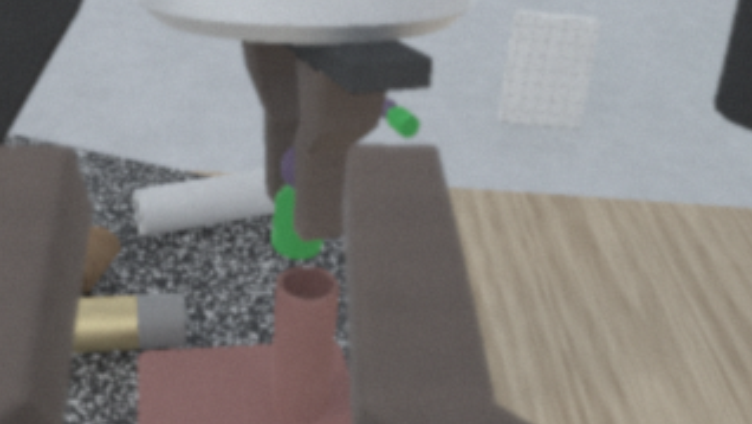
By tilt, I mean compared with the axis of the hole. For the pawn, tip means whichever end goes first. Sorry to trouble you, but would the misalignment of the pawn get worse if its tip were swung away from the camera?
Yes

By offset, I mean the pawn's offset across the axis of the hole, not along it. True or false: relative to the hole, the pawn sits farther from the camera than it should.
True

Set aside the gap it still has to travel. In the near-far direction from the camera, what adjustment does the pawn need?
Move it nearer the camera.

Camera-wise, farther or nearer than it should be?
Farther

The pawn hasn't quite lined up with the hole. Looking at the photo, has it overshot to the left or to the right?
It has overshot to the left.
